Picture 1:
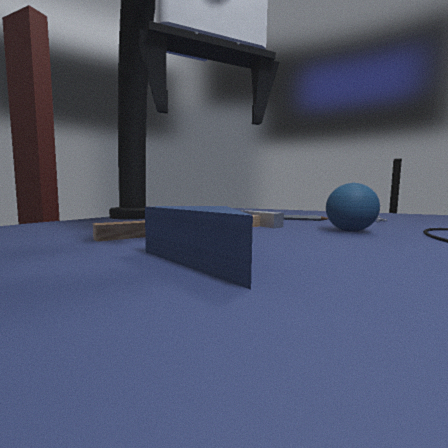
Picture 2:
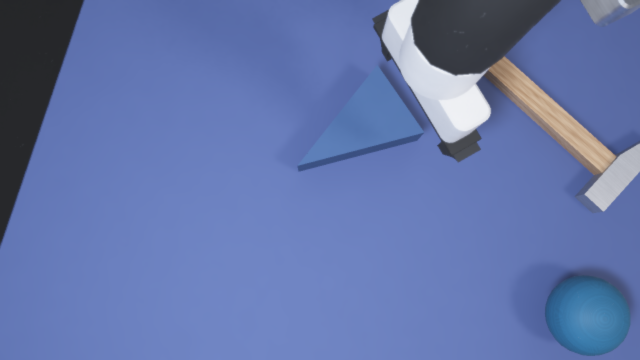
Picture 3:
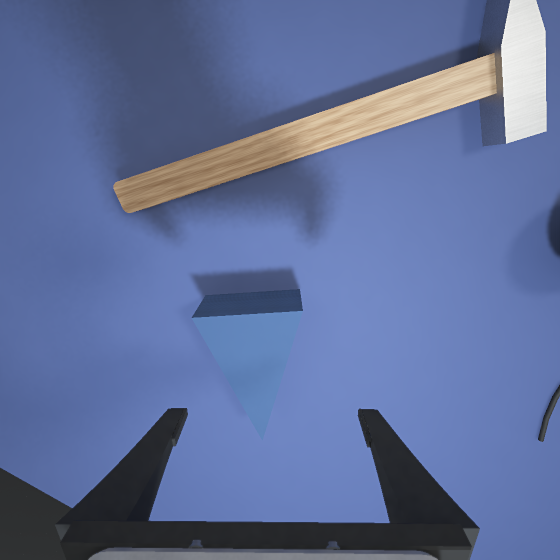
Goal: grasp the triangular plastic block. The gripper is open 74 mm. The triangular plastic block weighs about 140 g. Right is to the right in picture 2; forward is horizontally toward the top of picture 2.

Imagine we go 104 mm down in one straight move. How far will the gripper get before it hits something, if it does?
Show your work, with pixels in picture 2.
Path of the gripper's tip: (414, 102) to (396, 130)
Height above the table: 111 mm to 7 mm
After 73 mm, a finger hits the triangular plastic block at (377, 86).
Answer: About 73 mm
